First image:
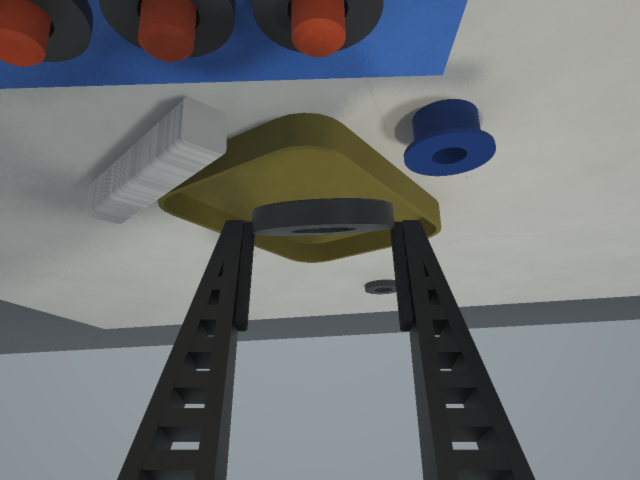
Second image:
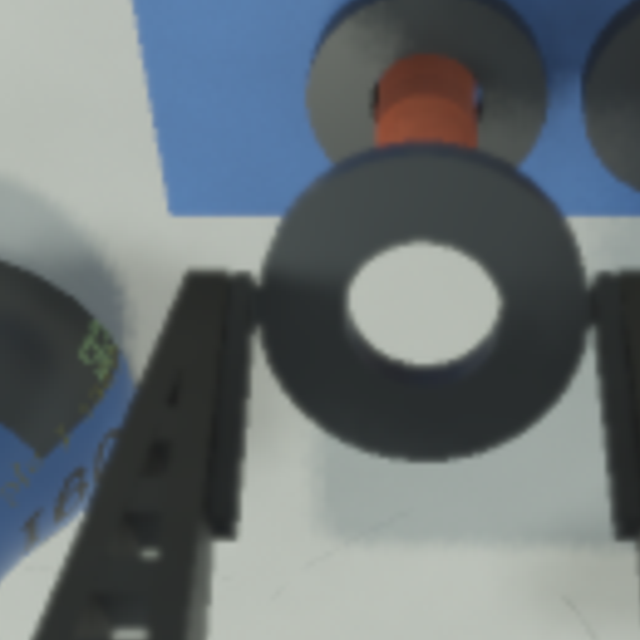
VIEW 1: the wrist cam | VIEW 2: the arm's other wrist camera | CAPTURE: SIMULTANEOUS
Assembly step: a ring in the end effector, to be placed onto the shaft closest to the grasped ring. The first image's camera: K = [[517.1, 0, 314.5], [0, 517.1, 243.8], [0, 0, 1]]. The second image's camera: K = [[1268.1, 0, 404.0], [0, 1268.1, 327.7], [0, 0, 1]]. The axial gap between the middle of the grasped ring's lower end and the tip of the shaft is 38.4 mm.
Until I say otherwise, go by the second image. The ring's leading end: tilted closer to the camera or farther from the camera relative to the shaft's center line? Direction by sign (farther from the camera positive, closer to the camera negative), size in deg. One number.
16
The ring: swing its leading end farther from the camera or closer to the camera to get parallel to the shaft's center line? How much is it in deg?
16 degrees closer
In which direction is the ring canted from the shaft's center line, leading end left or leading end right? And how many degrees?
1 degree right
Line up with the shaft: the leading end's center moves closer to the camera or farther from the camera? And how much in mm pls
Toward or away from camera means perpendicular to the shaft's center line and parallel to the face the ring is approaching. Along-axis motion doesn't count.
7.7 mm farther
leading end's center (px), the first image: (322, 207)
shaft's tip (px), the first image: (318, 43)
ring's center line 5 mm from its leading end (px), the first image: (323, 230)
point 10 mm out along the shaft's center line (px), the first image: (319, 79)
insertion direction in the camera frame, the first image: [-0.02, -0.94, 0.33]
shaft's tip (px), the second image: (426, 146)
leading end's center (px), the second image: (424, 296)
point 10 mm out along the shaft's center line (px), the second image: (425, 192)
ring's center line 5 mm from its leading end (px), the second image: (422, 317)
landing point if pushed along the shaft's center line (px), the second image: (427, 91)
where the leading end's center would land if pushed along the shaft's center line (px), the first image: (318, 64)
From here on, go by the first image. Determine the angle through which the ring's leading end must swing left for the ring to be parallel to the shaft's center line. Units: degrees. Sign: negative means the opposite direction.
-1
